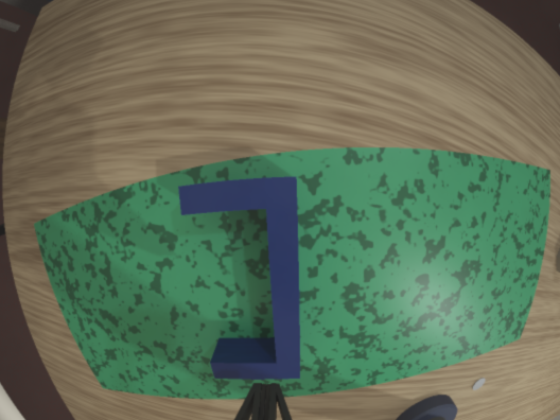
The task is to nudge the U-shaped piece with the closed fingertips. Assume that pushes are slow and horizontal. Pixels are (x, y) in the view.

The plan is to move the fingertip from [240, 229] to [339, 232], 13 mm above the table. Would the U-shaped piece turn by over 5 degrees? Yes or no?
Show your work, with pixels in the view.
In the view, it goes mostly right.
The center of mass is at [264, 286].
The push's line passes above the center of mass.
Pushing right, above the center of mass, turns it clockwise.
Answer: Yes
